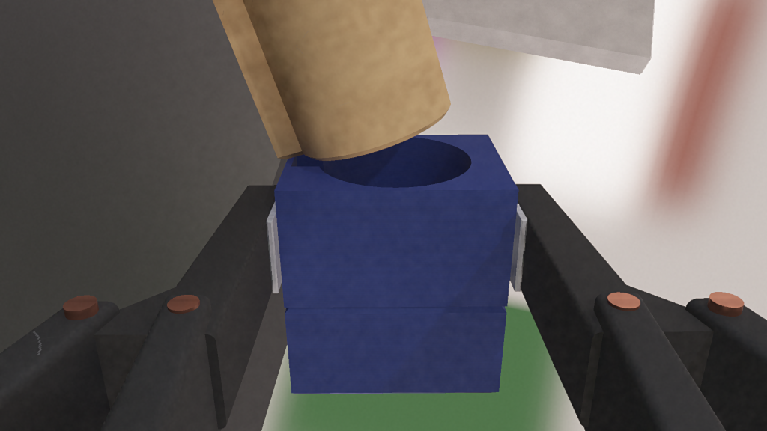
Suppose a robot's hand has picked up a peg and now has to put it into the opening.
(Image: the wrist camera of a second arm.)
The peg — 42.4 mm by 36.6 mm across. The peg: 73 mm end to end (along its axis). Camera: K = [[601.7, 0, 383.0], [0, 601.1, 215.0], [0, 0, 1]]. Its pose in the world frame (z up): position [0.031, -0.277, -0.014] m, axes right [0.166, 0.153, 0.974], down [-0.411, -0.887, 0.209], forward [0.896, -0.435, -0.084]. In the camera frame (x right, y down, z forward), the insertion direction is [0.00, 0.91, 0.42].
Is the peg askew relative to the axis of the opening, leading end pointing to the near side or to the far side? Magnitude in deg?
near side, 1°
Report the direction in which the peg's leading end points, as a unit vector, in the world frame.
[0.03, -0.89, 0.45]
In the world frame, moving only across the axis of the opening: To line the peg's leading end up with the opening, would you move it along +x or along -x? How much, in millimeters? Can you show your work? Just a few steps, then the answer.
Move right ≈ 4.1 mm, along [0.16, 0.16, 0.97]
Move to the far side ≈ -0.2 mm, along [0.99, -0.03, -0.16]
x: 4.1 × 0.16 + -0.2 × 0.99 = 0.5 mm
Answer: +x, 0.5 mm
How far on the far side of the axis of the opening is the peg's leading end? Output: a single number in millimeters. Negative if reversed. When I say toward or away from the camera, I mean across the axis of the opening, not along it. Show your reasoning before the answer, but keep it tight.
Leading end at (377, 129), opening at (394, 159)
Gap along the axis ≈ 7.2 mm
Pushed straight in, it lands at (377, 158)
Its miss has a component of 0.3 px to the far side
Scale that way ≈ 1.37 px/mm
Offset = 0.3 / 1.37 = 0.2 mm
Answer: 0.2
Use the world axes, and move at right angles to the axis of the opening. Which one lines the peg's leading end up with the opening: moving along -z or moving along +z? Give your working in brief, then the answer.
Move right ≈ 4.1 mm, along [0.16, 0.16, 0.97]
Move to the far side ≈ -0.2 mm, along [0.99, -0.03, -0.16]
z: 4.1 × 0.97 + -0.2 × -0.16 = 4.0 mm
Answer: +z
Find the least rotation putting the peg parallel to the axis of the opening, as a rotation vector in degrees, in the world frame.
[18, 0, -2]
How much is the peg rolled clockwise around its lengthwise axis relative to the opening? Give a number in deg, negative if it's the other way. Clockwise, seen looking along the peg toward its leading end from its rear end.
8
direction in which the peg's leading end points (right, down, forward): [0.31, 0.87, 0.38]
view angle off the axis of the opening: 71°
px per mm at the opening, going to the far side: 1.4
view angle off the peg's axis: 76°
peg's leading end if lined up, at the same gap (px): (394, 130)
